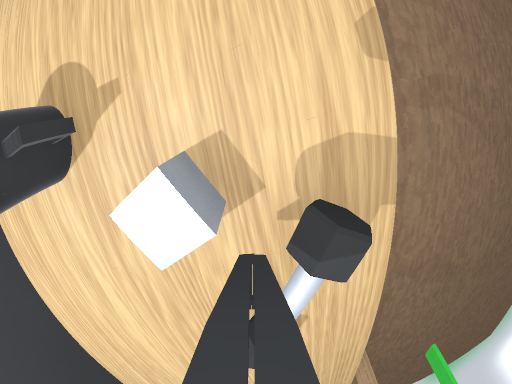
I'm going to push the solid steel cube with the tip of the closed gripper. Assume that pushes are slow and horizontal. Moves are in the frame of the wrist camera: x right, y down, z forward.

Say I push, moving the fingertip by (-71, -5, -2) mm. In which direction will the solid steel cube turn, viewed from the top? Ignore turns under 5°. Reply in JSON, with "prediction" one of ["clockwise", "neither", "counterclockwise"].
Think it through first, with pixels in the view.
The push goes from (252, 257) to (145, 246).
In the view, it goes mostly left.
The center of mass is at (171, 208). Projected to the push's height, it's at (162, 219).
The push's line passes below the center of mass.
Pushing left, below the center of mass, turns it clockwise.
Answer: {"prediction": "clockwise"}

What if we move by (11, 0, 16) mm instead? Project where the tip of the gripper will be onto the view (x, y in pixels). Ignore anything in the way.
(269, 251)

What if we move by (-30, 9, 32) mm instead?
(214, 256)

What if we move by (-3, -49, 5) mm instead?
(248, 178)

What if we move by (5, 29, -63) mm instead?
(262, 364)
